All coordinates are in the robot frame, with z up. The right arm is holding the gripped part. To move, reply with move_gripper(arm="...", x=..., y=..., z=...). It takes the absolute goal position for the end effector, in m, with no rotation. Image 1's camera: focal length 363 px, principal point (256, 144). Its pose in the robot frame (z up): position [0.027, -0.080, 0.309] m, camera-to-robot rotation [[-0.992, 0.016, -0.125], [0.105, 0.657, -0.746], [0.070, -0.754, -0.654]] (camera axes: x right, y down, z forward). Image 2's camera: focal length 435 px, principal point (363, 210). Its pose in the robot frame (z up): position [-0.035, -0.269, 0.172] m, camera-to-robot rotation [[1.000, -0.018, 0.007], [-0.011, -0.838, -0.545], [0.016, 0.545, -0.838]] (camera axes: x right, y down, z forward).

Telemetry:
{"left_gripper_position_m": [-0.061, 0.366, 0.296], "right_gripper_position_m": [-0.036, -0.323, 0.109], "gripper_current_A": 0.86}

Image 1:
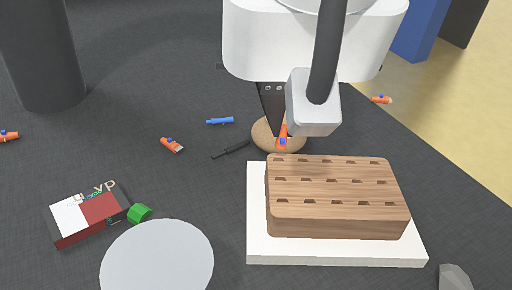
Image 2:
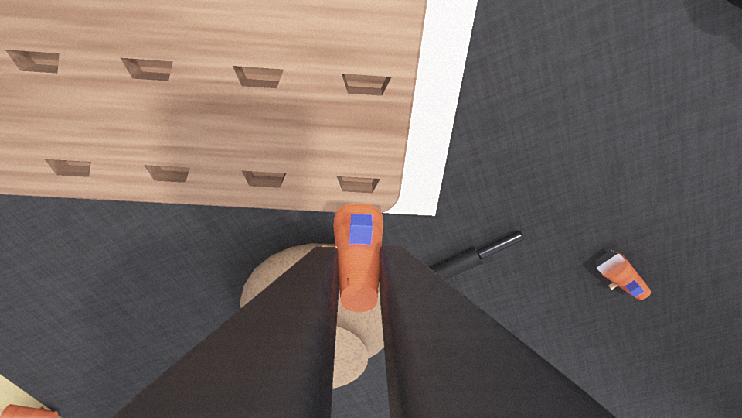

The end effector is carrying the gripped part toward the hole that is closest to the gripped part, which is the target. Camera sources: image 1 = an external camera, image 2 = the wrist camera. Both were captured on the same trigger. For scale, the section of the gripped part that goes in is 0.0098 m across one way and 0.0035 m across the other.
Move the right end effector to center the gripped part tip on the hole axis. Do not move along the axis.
move_gripper(arm="right", x=-0.036, y=-0.323, z=0.109)
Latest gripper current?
0.86 A
